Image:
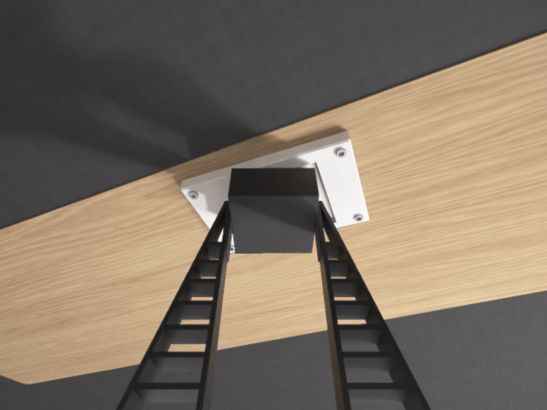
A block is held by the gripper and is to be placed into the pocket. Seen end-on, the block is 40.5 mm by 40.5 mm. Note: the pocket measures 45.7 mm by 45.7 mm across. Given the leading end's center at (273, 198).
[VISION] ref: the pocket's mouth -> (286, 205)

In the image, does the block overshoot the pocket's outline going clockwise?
Yes.
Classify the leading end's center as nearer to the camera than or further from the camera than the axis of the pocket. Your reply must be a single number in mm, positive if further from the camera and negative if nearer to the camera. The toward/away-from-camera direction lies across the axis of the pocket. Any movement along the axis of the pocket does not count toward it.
-7.1
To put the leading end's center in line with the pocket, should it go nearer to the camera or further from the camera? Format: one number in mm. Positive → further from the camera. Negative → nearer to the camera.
7.1
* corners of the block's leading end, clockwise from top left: (232, 168), (313, 167), (307, 223), (238, 224)
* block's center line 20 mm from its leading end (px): (273, 225)
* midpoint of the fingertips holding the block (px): (273, 206)
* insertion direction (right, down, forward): [0.00, -0.69, 0.72]
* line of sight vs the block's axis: 42°
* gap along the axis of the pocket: 1.7 mm
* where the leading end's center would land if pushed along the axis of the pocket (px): (273, 195)
